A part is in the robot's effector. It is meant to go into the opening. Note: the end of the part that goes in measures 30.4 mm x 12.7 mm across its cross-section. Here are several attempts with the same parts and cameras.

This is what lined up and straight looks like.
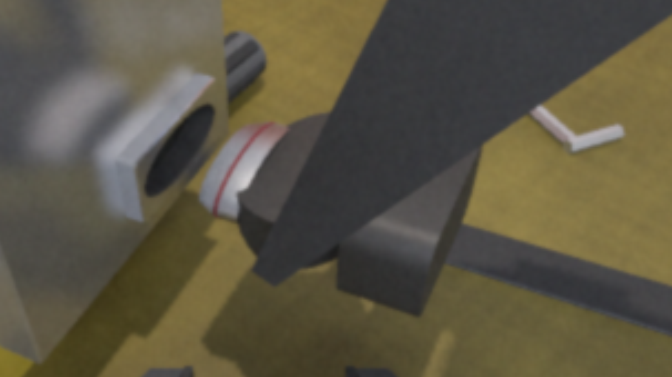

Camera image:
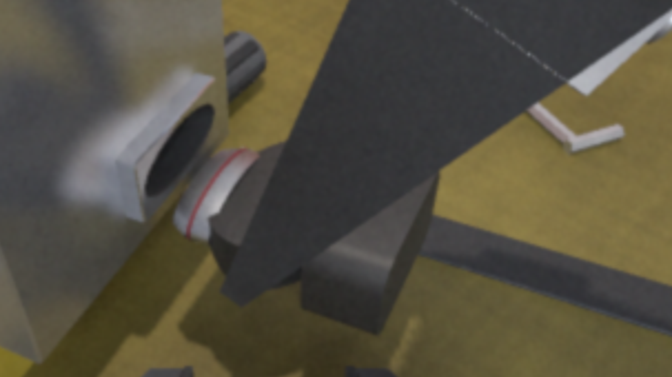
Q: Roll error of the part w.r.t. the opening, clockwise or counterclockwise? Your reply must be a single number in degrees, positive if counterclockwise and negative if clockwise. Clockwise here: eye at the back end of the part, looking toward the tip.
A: 0
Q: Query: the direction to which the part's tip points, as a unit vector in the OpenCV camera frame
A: [-0.89, -0.30, 0.34]

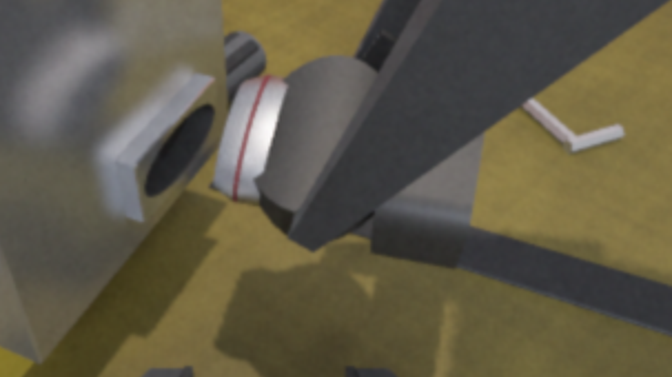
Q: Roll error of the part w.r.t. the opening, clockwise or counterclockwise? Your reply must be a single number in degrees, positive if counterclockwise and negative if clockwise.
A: +19
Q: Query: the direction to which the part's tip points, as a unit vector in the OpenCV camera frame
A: [-0.96, -0.19, 0.21]

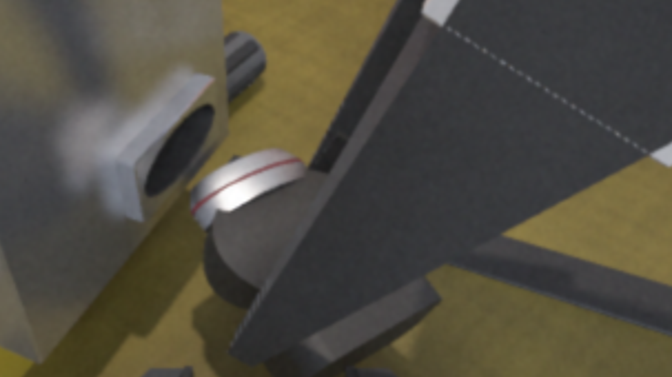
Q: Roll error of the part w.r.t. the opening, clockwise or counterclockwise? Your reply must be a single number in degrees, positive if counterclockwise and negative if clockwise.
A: 0
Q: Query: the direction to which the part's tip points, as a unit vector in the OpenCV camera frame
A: [-0.54, -0.78, 0.32]

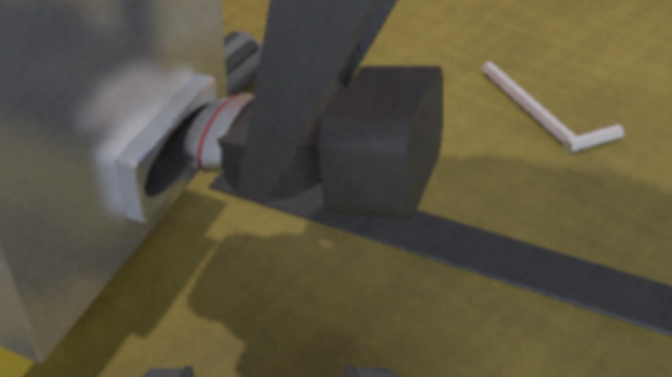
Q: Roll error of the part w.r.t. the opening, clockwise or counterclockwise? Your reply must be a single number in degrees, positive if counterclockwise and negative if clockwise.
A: -10
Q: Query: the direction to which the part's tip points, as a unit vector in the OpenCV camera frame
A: [-0.91, -0.10, 0.40]

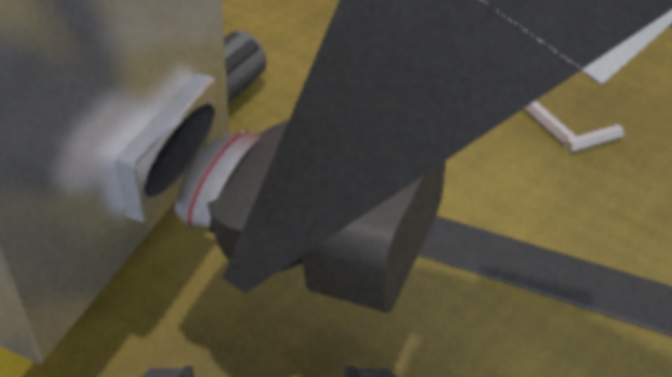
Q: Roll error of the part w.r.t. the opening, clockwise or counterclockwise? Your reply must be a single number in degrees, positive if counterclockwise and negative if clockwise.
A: +3
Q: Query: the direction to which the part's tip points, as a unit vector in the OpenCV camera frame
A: [-0.88, -0.24, 0.42]

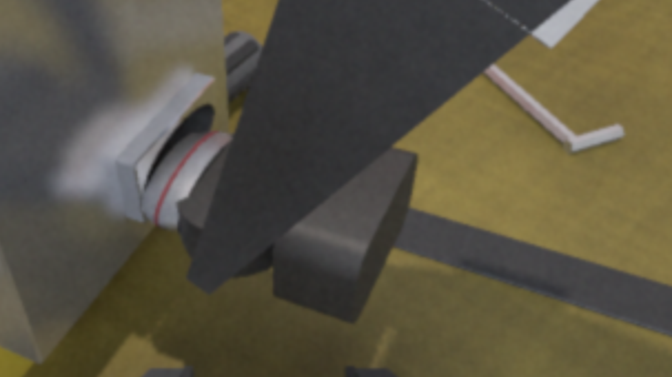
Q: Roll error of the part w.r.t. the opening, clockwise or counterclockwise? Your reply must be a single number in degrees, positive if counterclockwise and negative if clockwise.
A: 0
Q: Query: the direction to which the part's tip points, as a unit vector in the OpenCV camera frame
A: [-0.90, -0.30, 0.33]

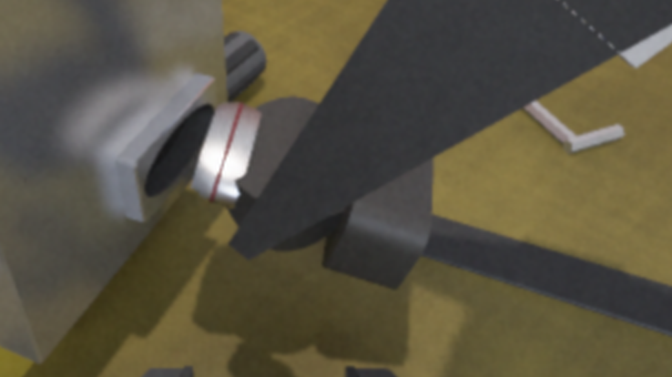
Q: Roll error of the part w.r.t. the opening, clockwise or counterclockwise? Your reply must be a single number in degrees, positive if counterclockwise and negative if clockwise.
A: 0
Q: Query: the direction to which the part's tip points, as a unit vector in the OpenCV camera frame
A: [-0.95, -0.30, -0.05]
